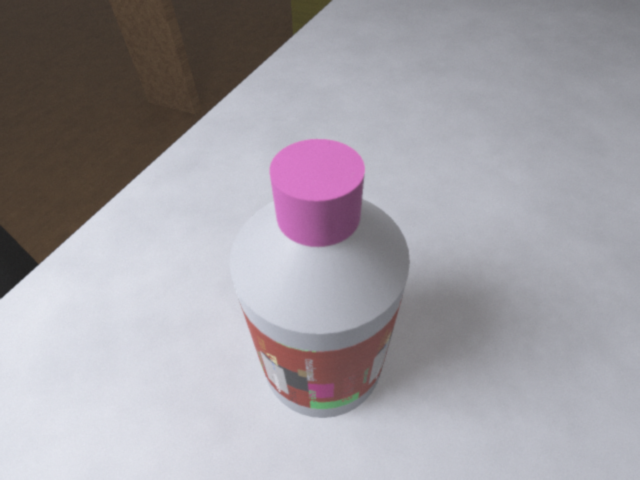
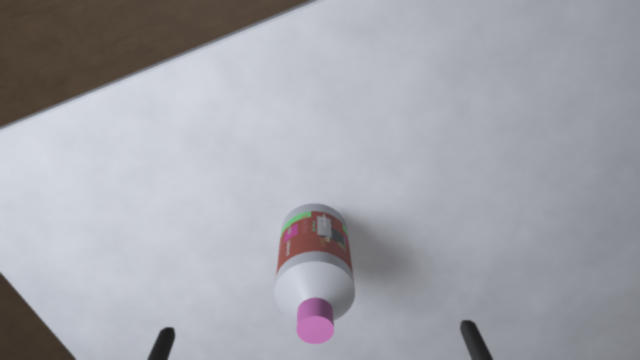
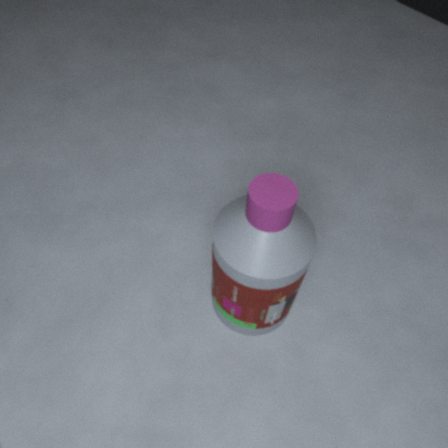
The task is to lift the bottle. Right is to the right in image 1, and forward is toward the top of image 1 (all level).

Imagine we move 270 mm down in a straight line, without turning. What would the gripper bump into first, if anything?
Nothing
